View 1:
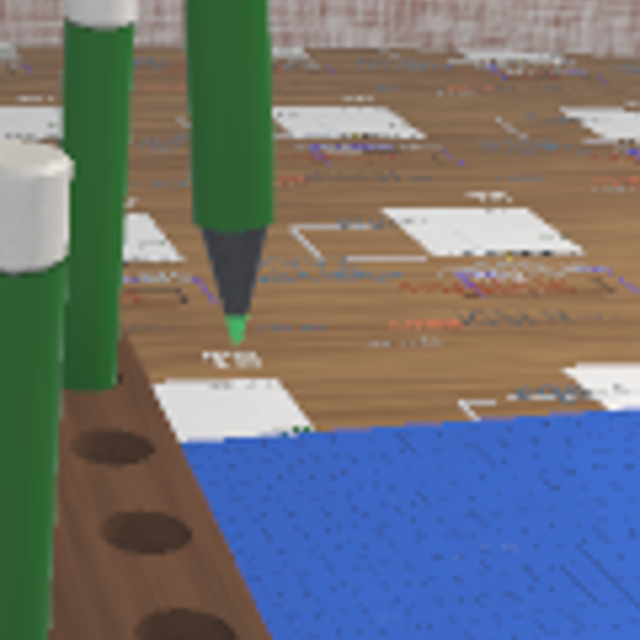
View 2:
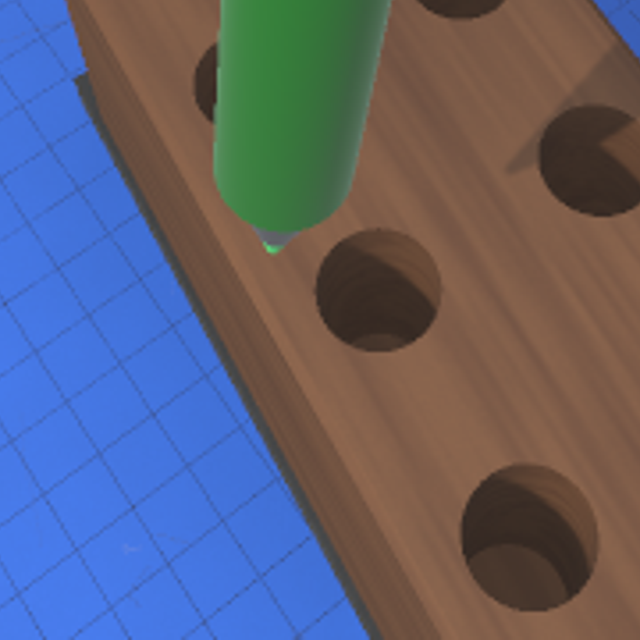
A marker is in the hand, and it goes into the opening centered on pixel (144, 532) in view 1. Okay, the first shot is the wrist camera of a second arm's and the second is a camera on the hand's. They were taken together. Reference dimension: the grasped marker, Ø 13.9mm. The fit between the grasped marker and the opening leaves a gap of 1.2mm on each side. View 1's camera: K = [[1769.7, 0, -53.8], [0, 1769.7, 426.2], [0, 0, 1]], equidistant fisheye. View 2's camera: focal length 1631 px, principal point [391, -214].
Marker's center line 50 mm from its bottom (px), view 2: [302, 25]
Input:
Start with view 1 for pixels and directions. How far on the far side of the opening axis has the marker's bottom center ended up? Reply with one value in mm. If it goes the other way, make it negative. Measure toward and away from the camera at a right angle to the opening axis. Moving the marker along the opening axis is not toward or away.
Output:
+4.7
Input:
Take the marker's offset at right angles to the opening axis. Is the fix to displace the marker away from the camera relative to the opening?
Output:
No
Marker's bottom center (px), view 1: [236, 343]
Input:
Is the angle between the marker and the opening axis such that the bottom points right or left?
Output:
Right
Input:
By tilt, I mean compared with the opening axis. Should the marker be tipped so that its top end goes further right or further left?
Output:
right
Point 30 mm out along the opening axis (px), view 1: [156, 374]
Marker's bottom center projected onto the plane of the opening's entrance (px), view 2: [289, 353]
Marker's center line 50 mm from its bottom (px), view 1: [228, 50]
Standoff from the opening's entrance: 34.8 mm
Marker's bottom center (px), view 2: [273, 247]
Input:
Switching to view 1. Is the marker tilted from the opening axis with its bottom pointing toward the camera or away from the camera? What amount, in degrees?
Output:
Toward, 2°
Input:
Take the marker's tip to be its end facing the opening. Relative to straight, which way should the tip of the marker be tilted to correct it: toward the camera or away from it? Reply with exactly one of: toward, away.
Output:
away
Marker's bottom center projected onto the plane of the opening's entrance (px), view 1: [220, 526]
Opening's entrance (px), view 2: [378, 289]
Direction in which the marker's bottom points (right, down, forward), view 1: [0.08, 0.93, 0.37]
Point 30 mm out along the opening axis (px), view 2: [377, 193]
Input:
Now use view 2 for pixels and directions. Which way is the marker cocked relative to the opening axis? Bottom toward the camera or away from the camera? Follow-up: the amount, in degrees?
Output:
Away, 1°
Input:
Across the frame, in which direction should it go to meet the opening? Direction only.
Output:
right
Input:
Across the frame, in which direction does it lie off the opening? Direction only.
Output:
left
